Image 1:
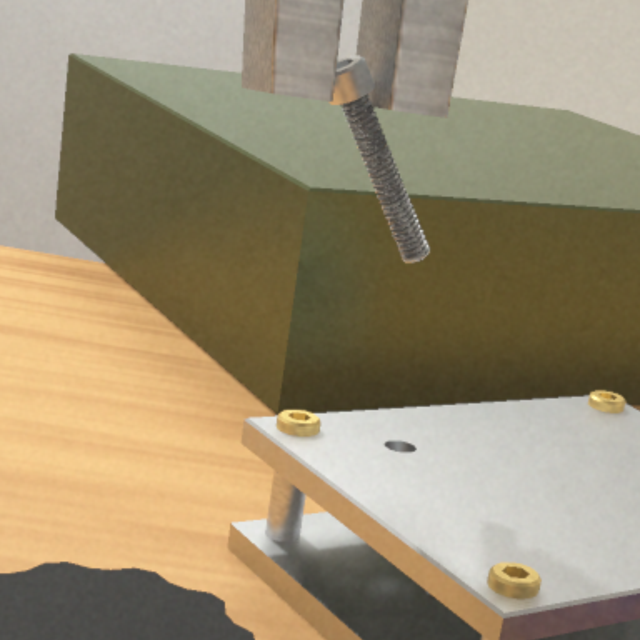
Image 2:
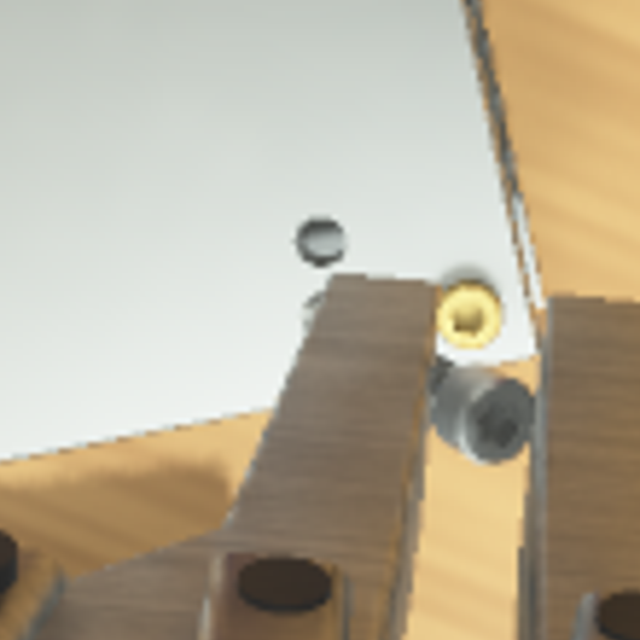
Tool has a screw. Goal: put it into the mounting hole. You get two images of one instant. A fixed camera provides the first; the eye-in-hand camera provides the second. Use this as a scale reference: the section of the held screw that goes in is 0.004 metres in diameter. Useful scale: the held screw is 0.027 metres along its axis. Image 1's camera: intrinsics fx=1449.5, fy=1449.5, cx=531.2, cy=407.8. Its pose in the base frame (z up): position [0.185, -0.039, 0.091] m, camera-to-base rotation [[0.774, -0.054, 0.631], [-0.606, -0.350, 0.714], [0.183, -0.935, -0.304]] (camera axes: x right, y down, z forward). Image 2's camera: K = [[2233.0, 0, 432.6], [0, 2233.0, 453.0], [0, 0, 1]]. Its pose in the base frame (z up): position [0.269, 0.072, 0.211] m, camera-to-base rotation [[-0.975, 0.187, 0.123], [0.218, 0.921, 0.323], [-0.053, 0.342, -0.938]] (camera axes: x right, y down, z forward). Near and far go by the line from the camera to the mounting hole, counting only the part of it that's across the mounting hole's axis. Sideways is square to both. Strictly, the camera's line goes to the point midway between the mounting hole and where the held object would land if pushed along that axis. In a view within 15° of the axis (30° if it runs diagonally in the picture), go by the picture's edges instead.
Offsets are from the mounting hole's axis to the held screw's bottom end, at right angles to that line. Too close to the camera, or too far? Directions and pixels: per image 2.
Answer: Too close.
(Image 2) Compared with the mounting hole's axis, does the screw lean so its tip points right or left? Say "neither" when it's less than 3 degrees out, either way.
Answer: left
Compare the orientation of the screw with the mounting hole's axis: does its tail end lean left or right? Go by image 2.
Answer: right
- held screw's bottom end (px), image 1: (416, 255)
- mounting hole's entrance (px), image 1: (400, 446)
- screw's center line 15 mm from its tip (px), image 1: (376, 154)
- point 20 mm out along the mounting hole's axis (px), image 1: (422, 311)
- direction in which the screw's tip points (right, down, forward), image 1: [0.31, 0.82, 0.49]
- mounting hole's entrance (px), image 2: (320, 242)
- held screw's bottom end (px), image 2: (322, 314)
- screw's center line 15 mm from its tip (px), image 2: (413, 370)
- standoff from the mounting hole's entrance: 28.1 mm
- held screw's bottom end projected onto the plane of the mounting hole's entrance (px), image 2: (354, 224)
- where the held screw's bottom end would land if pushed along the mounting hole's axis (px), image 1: (384, 450)
